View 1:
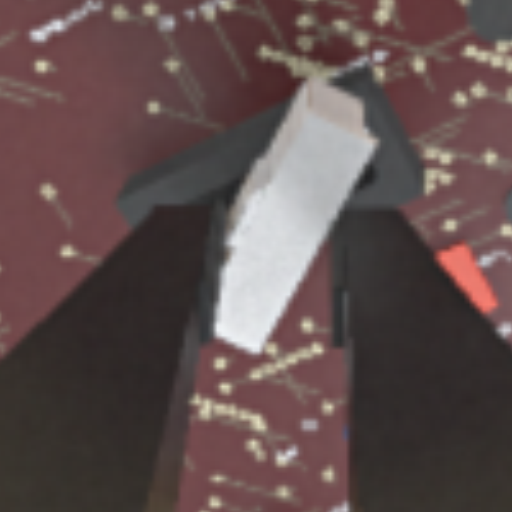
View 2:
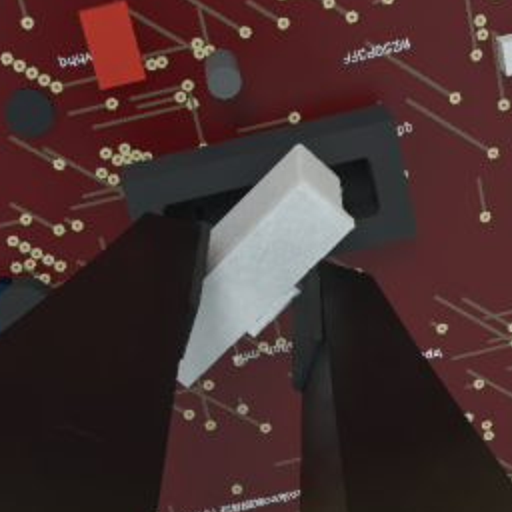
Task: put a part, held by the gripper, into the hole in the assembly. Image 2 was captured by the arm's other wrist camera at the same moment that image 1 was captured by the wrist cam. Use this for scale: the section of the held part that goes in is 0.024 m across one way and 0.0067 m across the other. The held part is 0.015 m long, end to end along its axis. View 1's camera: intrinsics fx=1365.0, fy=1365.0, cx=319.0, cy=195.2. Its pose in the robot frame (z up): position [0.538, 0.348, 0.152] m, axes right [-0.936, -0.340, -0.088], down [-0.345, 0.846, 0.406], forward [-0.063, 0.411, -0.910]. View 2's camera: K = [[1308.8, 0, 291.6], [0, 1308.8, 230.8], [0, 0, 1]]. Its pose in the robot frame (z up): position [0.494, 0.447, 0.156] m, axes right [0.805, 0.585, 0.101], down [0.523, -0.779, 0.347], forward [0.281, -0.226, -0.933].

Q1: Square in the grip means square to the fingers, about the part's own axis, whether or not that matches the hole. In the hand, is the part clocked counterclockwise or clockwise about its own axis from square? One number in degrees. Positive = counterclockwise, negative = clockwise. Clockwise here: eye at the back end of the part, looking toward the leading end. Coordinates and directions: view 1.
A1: -26
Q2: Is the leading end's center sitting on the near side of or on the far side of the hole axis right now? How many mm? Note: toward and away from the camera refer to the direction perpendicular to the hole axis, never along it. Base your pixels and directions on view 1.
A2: 3.3 mm to the near side
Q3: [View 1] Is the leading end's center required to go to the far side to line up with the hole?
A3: yes
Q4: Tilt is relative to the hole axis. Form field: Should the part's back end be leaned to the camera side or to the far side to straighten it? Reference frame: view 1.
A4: The back end should be leaned 4° to the far side.
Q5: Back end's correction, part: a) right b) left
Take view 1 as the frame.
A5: b
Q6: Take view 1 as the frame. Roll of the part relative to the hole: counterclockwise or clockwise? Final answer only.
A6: counterclockwise
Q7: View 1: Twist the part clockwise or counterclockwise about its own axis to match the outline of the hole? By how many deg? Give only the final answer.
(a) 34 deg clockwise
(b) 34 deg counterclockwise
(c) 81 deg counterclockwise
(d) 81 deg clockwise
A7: a
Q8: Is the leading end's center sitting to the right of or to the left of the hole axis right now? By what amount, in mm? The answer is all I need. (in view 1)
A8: 1.4 mm right
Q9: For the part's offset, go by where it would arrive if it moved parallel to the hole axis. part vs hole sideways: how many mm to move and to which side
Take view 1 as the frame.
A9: 1.4 mm, left
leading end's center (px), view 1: [285, 181]
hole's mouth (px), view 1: [267, 198]
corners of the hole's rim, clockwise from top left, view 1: [157, 215], [349, 125], [380, 180], [190, 267]
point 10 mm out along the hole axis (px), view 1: [256, 237]
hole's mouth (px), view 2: [272, 210]
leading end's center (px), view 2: [248, 233]
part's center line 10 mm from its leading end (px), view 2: [245, 267]
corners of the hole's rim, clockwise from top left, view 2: [160, 206], [369, 156], [381, 214], [176, 263]
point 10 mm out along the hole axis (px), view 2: [280, 240]
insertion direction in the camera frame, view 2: [-0.10, -0.35, 0.93]
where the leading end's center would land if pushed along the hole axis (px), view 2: [247, 228]
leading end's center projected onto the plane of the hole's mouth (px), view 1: [287, 176]
